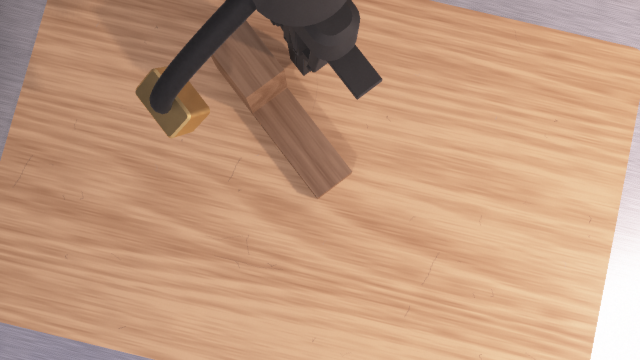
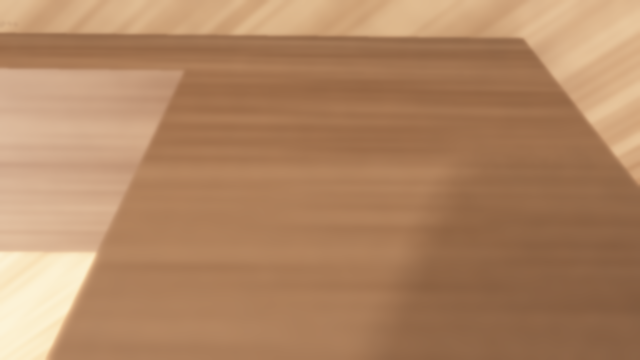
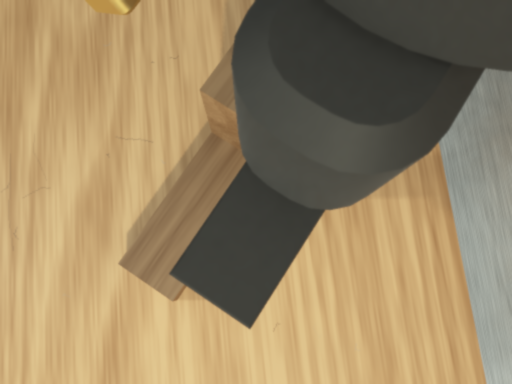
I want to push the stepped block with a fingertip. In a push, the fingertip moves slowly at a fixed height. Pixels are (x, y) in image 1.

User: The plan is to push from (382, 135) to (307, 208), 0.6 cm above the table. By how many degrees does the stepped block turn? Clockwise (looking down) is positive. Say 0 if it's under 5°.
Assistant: 27
